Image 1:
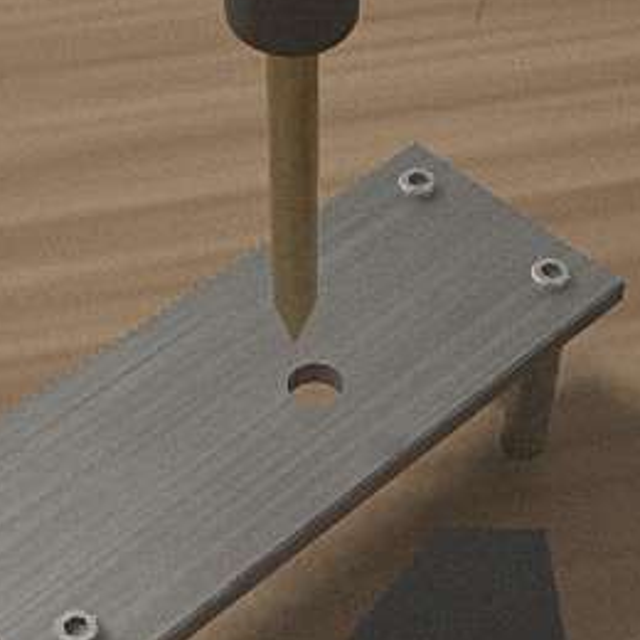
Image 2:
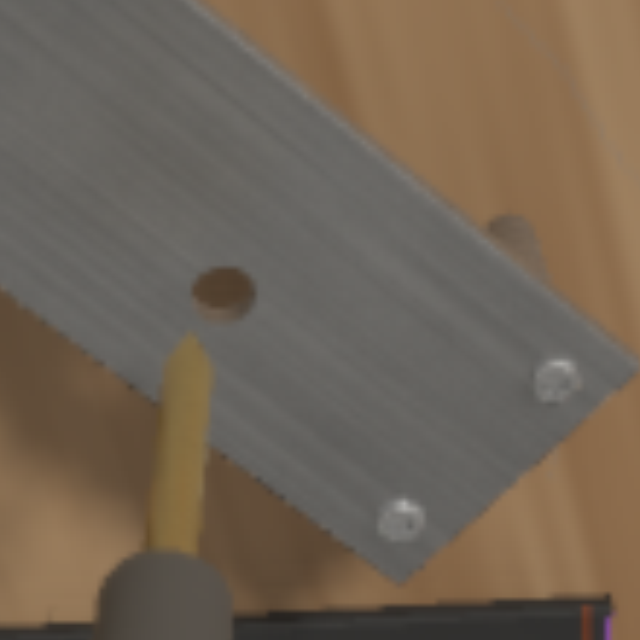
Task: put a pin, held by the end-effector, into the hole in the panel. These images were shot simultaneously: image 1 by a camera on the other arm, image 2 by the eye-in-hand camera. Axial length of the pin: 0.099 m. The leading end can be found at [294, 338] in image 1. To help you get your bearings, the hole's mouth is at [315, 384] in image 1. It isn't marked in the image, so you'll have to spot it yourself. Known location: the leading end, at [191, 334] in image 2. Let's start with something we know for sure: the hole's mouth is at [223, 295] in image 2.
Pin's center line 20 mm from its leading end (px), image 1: [293, 189]
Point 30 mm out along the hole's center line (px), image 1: [319, 140]
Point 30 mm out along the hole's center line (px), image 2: [251, 484]
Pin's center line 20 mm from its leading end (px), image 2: [178, 464]
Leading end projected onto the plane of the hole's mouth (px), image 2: [183, 278]
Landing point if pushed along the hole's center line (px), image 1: [294, 409]
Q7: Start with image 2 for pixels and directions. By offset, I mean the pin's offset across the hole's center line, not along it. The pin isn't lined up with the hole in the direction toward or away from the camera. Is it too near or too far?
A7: Too near
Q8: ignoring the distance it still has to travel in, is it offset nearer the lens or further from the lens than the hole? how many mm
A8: nearer the lens, 2.2 mm
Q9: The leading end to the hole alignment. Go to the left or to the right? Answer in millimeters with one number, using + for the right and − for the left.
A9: 3.0
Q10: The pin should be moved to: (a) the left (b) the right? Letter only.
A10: b
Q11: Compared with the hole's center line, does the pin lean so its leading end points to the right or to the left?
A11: Right
